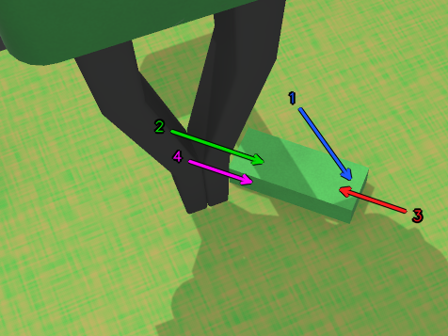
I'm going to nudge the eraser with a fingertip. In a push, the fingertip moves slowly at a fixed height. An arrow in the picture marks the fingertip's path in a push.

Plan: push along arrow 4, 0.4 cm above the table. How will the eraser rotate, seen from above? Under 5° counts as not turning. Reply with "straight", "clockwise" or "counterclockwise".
counterclockwise
